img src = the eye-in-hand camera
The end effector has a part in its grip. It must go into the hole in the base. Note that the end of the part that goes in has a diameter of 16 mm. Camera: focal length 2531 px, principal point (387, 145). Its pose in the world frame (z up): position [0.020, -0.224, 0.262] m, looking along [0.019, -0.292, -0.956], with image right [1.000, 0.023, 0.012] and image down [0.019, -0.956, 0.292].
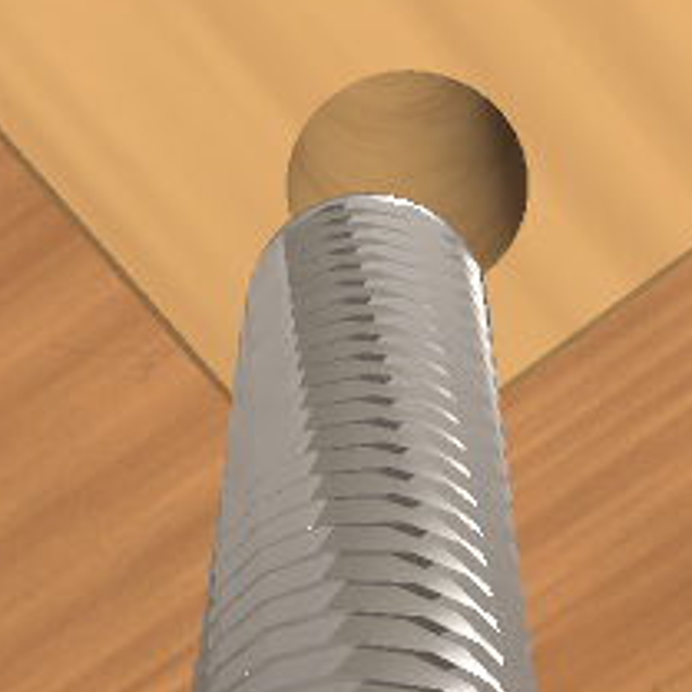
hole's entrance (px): (407, 187)
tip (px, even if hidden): (367, 302)
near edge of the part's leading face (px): (362, 197)
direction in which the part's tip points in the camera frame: [0.00, -0.29, 0.96]
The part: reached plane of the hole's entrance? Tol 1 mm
no
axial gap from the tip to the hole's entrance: 12.6 mm
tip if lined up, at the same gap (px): (411, 246)
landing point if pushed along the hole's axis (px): (366, 239)
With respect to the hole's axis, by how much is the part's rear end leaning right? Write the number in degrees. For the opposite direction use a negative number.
0
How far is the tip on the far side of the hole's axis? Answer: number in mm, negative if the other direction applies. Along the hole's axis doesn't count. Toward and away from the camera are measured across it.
3.7
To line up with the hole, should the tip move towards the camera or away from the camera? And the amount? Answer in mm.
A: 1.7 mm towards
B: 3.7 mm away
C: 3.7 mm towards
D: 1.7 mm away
C
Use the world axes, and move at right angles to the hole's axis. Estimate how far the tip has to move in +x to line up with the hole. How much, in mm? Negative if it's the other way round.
2.8
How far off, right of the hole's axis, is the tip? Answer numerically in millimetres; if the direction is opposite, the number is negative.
-3.0
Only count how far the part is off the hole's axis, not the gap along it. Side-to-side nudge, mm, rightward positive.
3.0 mm
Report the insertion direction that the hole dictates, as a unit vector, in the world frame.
[0.00, 0.00, -1.00]
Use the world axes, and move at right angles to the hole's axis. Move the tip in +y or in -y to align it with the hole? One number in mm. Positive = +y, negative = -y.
3.9
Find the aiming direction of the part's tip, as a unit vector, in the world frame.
[0.01, 0.00, -1.00]
